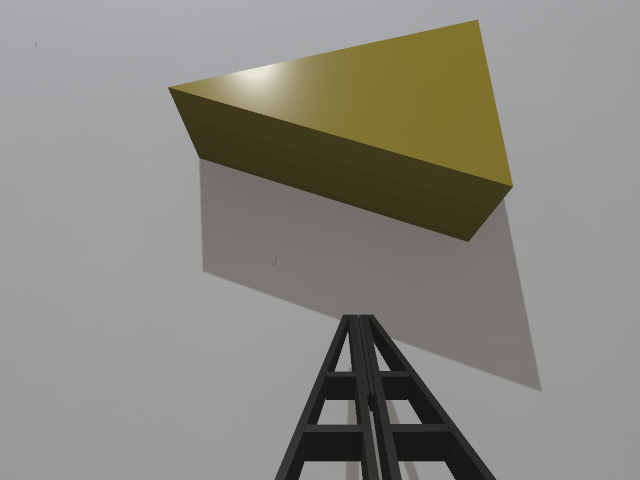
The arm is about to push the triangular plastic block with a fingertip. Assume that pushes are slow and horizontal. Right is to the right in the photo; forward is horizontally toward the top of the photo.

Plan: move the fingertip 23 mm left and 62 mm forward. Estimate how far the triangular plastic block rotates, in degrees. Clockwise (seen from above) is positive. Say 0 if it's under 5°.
22
